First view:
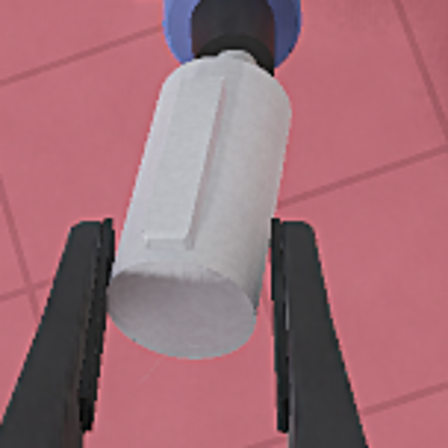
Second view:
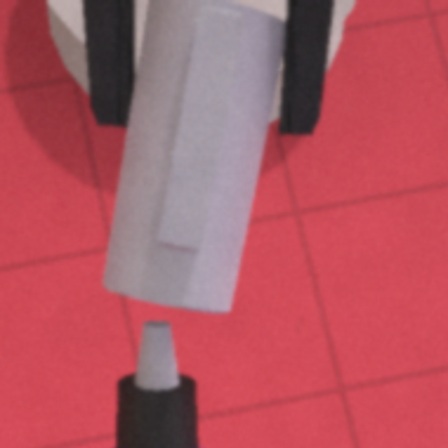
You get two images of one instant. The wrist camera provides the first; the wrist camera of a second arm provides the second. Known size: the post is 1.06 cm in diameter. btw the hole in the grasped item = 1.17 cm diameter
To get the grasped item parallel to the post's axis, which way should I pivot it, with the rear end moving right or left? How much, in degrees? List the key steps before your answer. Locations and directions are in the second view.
Leading end at (166,299)
20 mm back along its center line: (200,112)
If it were straight, that would be at (166,108)
The difference has a component of 34.9 px right
At about 9.4 px/mm, that's 34.9 / 9.4 = 3.7 mm
Its rear end leans asin(3.7 / 20) = 11° that way, so its leading end points left
Final answer: Left, 11°

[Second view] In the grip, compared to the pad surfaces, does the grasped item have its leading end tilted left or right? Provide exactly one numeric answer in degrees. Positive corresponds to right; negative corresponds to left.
-8

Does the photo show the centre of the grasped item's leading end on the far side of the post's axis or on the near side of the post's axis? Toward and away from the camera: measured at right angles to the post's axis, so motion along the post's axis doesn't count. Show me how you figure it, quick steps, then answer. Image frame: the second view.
The second view: leading end at (166,299), post at (156,323)
The first view: leading end at (225,107), post at (235,101)
Let g be the gap along the axis, d the offset away from the second view's camera, and s the offset to the right in the second view
s ≈ 1.1 mm
In the second view it looks 2.7 mm out along the axis: 0.97 g + 0.25 d = 2.7
In the first view it looks 0.6 mm out along the axis: 0.53 g + 0.85 d + 0.08 s = 0.6
Solving: g = 3.1 mm, d = -1.4 mm
Final answer: Near side

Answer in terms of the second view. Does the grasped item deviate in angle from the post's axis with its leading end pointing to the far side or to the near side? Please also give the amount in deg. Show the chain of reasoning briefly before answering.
If it were straight, the grasped item would be seen about 77° from end-on
It's seen about 85° from end-on
Its rear end leans 85 - 77 = 8° to the far side, so its leading end points to the near side
Final answer: Near side, 8°
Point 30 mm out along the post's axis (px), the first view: (243,267)
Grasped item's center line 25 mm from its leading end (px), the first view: (188,274)
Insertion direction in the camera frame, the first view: [0.01, -0.65, 0.76]
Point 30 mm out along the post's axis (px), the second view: (155,34)
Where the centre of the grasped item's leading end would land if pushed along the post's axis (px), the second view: (166,326)
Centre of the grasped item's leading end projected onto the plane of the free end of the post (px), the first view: (224,92)

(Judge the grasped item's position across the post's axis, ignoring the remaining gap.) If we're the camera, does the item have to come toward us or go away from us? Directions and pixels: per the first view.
away from us

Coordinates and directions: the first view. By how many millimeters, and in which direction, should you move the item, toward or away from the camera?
1.2 mm away from the camera

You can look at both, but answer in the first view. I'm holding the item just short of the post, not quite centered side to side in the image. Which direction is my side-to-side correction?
Rightward.

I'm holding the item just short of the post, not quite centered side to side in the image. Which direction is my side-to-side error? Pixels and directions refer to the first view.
Leftward.

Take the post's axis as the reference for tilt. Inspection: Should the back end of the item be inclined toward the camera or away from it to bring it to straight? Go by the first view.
The back end should be inclined 9° toward the camera.

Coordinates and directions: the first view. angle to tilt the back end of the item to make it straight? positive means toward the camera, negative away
+9°
